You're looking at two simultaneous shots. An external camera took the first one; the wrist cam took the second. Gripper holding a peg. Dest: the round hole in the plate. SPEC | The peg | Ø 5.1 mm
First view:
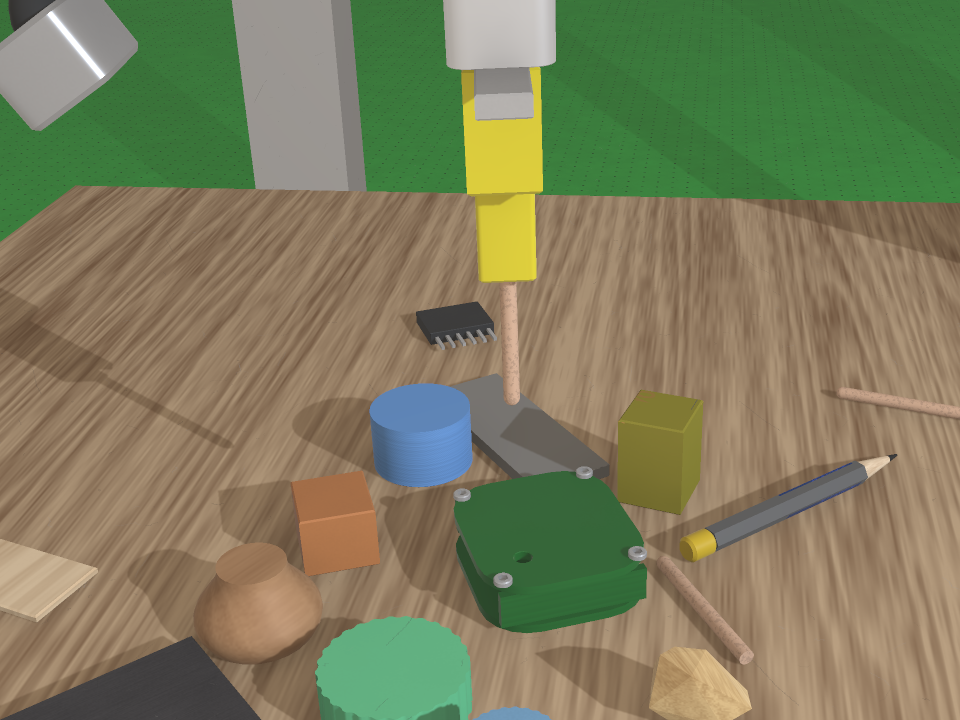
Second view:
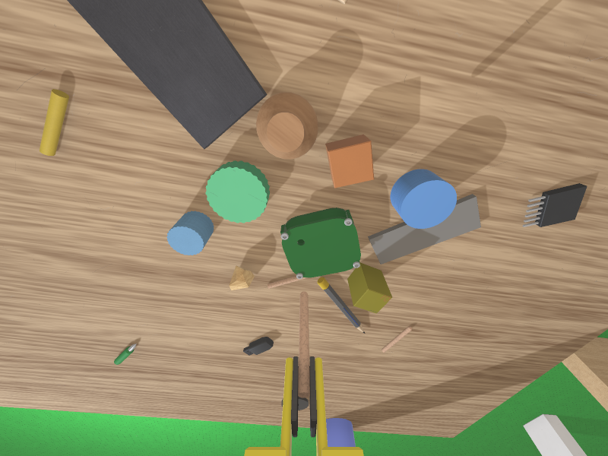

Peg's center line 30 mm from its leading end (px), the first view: x=509, y=316
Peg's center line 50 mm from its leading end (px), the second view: x=303, y=379
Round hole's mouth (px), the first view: x=522, y=557

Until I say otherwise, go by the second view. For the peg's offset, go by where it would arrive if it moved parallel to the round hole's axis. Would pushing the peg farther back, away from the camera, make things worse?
No

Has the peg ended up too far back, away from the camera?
No
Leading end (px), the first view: x=512, y=404
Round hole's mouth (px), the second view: x=301, y=242
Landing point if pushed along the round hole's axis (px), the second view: x=303, y=240

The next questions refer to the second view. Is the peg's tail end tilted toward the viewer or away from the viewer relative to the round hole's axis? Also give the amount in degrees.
0°
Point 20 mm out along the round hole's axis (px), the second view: x=300, y=257
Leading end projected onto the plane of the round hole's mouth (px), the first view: x=517, y=552
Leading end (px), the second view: x=303, y=292
